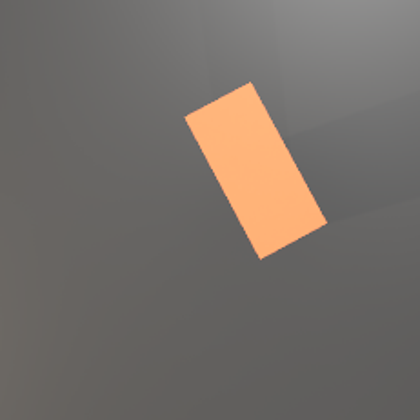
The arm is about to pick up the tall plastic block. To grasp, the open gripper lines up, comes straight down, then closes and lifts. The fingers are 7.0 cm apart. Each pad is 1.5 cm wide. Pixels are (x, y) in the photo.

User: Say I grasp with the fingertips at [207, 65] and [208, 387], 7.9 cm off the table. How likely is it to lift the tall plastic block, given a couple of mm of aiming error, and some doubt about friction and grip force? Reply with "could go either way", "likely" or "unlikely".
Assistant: could go either way
